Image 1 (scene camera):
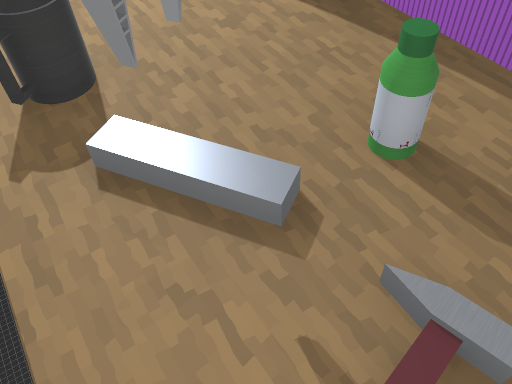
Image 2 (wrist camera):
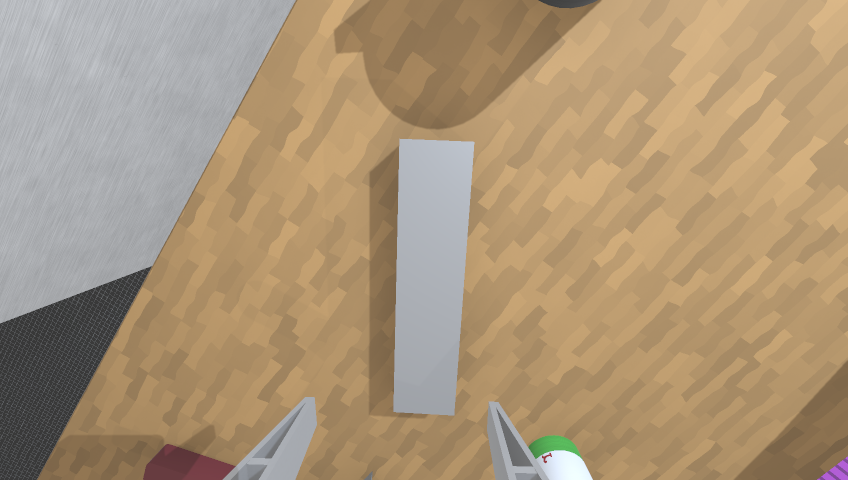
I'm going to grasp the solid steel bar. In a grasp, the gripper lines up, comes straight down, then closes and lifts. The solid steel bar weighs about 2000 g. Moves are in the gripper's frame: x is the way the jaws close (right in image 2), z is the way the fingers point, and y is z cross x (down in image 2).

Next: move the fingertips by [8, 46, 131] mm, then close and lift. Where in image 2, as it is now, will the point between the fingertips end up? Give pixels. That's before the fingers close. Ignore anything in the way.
[429, 334]

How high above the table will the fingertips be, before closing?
13 mm

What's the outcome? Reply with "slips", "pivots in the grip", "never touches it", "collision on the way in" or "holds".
pivots in the grip
